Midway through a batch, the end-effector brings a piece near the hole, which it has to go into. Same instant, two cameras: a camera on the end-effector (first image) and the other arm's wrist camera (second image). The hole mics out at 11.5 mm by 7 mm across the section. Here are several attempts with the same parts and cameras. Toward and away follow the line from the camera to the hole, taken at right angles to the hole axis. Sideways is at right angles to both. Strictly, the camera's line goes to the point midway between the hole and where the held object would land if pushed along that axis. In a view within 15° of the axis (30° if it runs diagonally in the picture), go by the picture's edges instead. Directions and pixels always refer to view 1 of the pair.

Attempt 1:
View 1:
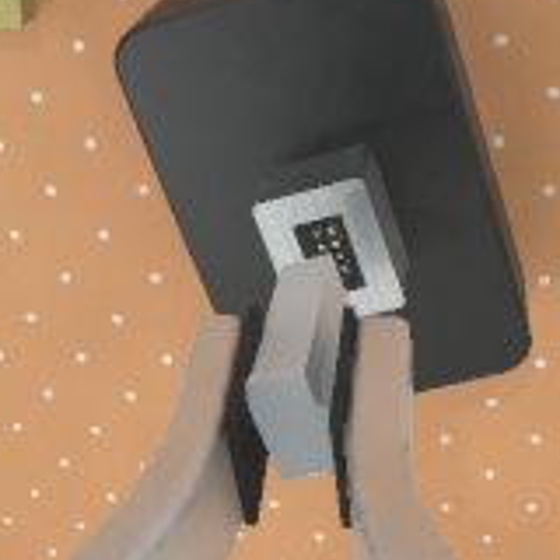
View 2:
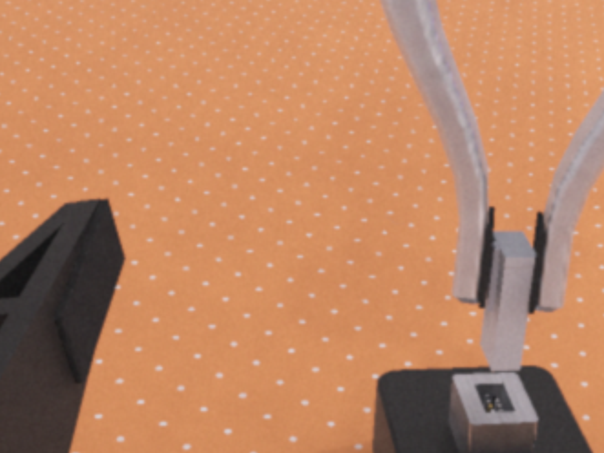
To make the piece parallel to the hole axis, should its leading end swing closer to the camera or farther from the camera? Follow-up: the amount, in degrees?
0°
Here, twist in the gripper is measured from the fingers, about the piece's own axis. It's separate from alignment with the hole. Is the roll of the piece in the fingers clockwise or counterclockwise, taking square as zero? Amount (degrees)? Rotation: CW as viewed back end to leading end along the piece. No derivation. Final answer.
Counterclockwise, 16°
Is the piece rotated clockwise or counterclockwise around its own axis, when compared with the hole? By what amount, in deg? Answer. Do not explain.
0°
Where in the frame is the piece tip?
(321, 295)
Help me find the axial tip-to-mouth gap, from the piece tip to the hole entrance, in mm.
10.5 mm

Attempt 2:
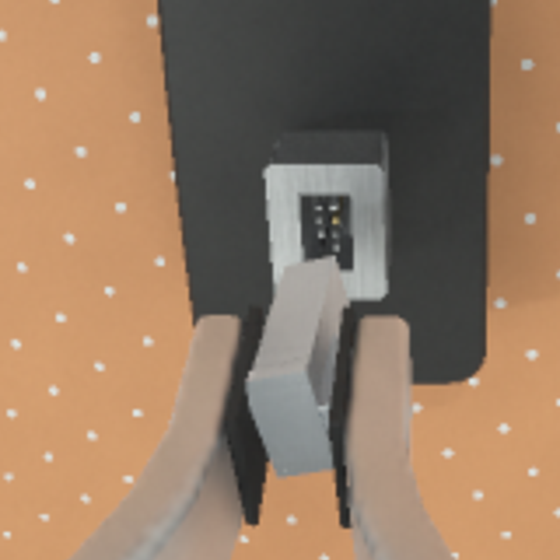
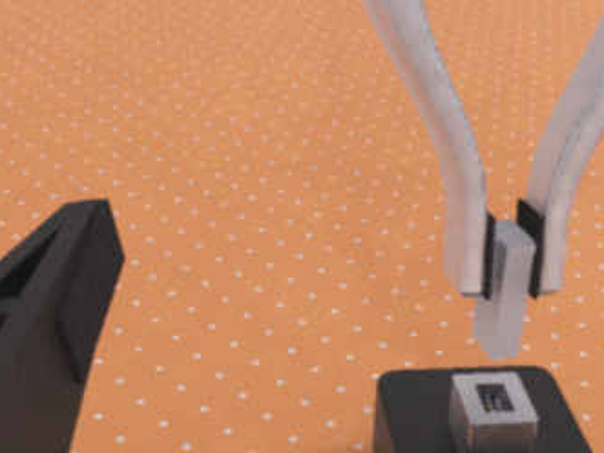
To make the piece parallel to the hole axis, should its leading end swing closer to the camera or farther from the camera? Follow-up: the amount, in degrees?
Closer, 1°
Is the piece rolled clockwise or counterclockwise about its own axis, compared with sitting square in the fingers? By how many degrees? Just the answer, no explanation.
Counterclockwise, 13°
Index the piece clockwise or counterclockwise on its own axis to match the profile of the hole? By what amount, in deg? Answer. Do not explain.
Clockwise, 13°
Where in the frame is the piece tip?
(322, 297)
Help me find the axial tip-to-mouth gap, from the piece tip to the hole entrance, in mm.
11.5 mm

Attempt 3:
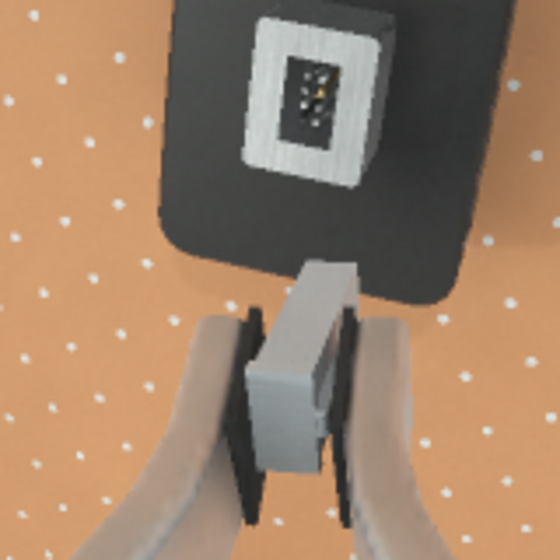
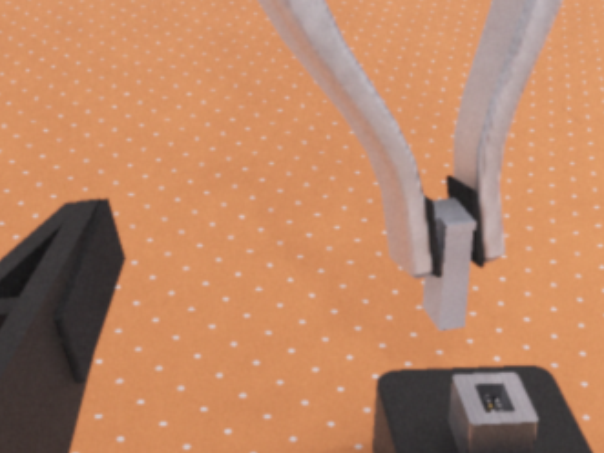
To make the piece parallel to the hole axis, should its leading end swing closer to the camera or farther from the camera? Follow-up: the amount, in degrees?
Closer, 3°
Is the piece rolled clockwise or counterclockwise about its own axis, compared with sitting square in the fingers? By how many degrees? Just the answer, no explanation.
0°
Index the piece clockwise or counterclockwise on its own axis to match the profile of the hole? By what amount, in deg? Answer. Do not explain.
Clockwise, 10°
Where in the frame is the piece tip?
(333, 300)
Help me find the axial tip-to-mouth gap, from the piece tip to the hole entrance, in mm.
8.4 mm

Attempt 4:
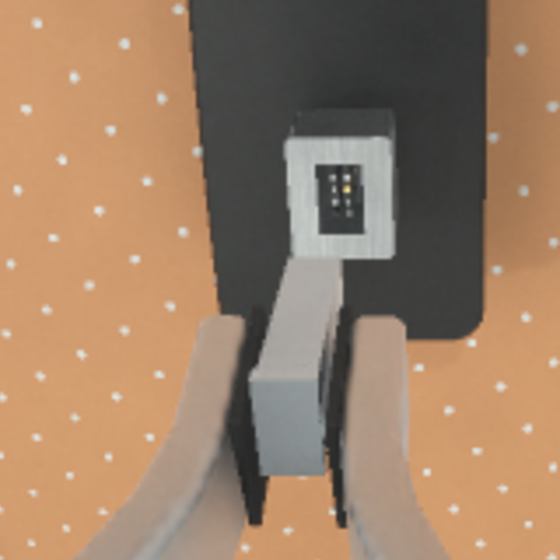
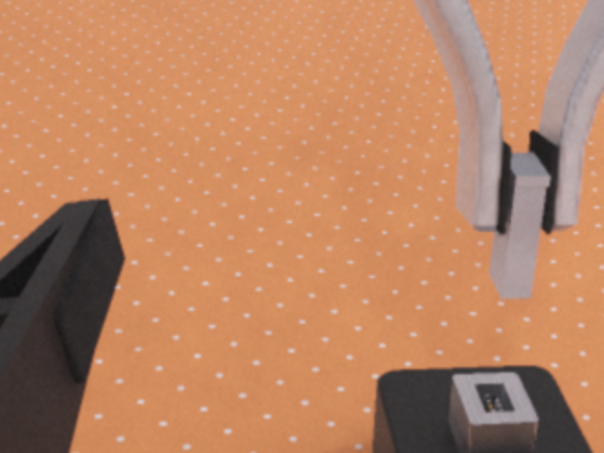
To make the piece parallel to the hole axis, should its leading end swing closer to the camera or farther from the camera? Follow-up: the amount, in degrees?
0°
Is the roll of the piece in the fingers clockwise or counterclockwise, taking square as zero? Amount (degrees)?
0°
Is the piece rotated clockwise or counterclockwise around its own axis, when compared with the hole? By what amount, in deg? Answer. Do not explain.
0°
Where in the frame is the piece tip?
(317, 294)
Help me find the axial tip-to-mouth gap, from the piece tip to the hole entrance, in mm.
28.4 mm
